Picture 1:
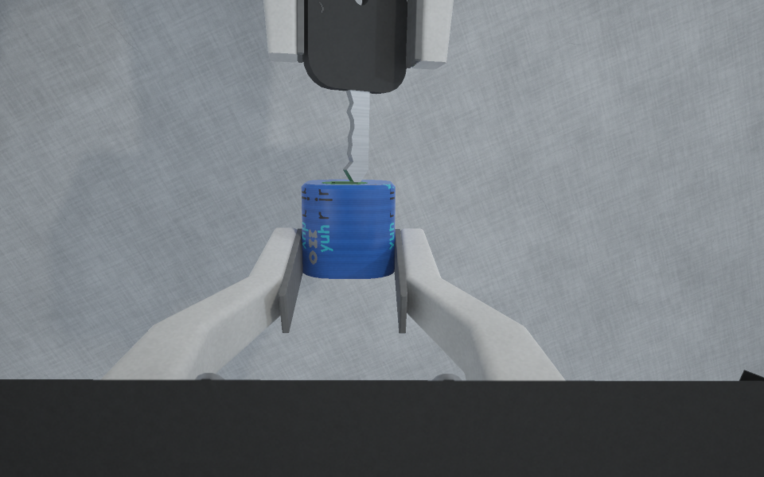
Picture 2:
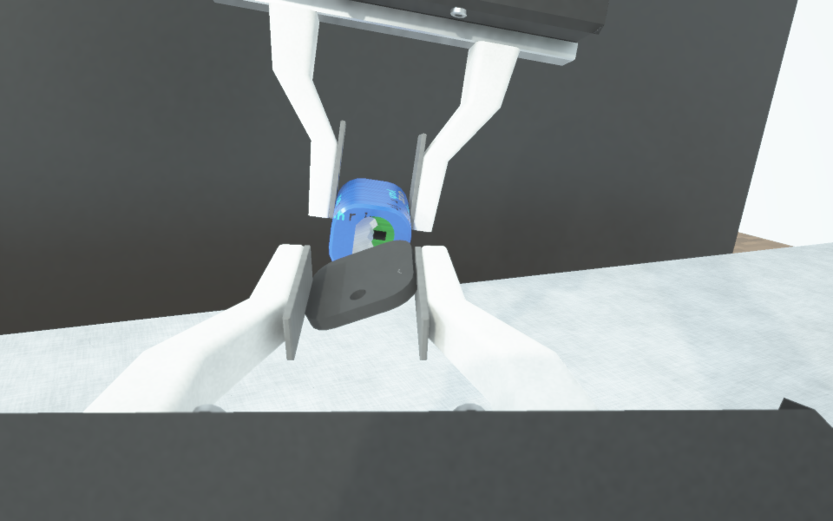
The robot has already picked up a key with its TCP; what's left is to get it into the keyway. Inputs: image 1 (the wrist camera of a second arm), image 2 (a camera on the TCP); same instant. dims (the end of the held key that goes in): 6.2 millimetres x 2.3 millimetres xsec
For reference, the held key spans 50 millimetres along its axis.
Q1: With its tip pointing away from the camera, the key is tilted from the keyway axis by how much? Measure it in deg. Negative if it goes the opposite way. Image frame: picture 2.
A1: -1
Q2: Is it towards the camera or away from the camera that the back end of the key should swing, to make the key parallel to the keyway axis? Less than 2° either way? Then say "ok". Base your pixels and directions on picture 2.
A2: ok
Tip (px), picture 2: [367, 220]
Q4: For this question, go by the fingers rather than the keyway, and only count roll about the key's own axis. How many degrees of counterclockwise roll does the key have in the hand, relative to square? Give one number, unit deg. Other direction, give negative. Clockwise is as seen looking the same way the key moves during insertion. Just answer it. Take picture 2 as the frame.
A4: +22
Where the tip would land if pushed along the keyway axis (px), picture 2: [367, 219]
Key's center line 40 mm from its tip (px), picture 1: [357, 16]
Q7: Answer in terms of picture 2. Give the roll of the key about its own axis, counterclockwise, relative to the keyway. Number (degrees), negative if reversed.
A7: +30
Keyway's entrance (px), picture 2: [374, 234]
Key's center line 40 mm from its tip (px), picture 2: [361, 290]
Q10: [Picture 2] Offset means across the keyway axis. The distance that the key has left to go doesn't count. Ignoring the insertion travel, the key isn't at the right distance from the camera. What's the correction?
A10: Move it farther from the camera.
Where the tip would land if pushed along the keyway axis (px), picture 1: [355, 184]
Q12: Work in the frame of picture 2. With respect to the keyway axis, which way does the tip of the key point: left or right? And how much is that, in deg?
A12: Right, 1°
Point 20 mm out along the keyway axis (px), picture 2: [374, 265]
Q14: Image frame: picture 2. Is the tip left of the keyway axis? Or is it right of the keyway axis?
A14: Left
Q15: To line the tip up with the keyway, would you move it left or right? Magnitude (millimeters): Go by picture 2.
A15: Right, 2.4 mm
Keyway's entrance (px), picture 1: [344, 182]
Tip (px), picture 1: [355, 181]
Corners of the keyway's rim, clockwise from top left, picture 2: [364, 228], [386, 231], [385, 240], [362, 237]
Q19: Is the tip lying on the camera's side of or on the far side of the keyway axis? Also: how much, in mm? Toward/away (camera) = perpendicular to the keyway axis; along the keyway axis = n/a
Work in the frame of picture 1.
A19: Camera's side, 4.7 mm
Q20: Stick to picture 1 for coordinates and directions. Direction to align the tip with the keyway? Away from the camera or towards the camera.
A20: Away
